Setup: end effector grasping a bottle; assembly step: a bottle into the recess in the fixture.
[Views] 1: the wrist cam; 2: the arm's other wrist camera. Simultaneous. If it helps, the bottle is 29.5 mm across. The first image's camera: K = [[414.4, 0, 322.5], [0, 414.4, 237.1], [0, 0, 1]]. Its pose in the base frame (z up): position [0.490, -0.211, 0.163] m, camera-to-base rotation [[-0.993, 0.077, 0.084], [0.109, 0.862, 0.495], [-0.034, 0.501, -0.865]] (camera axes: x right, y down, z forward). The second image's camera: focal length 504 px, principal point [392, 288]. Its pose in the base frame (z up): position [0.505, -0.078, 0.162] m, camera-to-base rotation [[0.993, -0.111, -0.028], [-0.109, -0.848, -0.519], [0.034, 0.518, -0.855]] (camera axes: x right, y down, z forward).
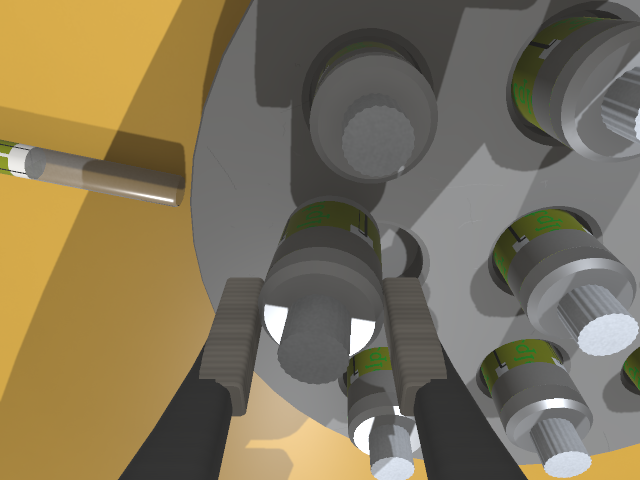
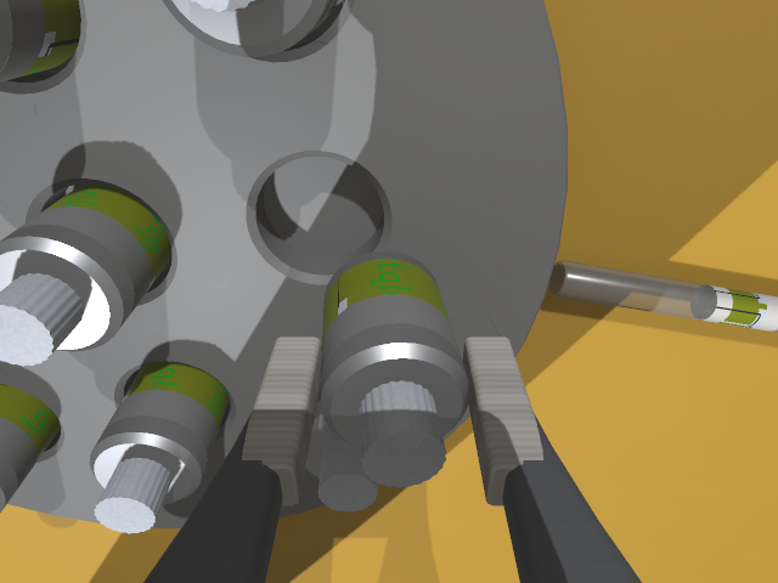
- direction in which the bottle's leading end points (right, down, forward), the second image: [-0.09, -0.53, 0.84]
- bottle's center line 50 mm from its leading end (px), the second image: [403, 454]

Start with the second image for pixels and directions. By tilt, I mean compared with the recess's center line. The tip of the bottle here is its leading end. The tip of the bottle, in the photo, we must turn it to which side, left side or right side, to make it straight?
right

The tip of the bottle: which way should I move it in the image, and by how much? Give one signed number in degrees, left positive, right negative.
-4°
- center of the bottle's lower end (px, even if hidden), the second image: [381, 297]
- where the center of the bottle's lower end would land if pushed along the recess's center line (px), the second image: [381, 280]
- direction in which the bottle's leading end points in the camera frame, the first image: [0.09, -0.48, 0.87]
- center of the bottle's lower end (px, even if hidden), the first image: [332, 236]

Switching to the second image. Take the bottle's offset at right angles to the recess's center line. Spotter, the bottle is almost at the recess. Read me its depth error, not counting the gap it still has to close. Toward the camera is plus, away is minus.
-15.4 mm

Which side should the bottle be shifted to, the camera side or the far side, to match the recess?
The camera side, 15.4 mm.
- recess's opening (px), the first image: [376, 267]
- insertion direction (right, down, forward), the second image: [-0.03, -0.52, 0.85]

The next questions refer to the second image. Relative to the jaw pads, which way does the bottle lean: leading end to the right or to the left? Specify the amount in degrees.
left, 5°
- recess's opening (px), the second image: [319, 222]
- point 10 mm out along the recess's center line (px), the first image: [378, 284]
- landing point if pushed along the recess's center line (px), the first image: [332, 223]

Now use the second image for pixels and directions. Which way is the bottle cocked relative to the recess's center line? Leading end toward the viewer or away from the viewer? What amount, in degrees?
toward, 1°
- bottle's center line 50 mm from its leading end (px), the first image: [313, 354]
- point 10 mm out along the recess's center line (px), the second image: [316, 239]
